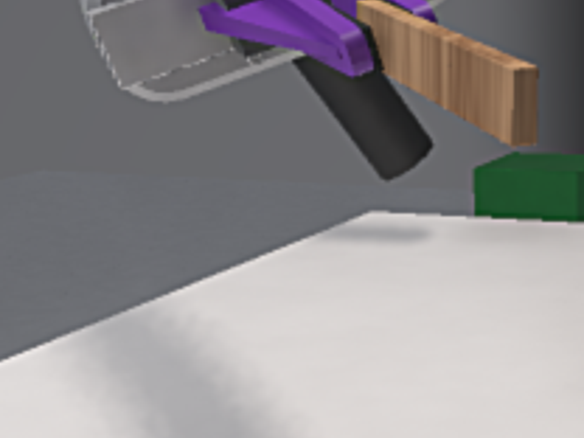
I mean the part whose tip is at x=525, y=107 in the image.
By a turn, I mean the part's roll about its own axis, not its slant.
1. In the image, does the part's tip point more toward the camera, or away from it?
toward
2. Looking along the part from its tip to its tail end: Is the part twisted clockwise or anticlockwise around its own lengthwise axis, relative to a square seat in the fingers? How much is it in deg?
16.2° clockwise
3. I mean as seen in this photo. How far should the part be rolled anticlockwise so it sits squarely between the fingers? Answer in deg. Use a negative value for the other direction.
16.2
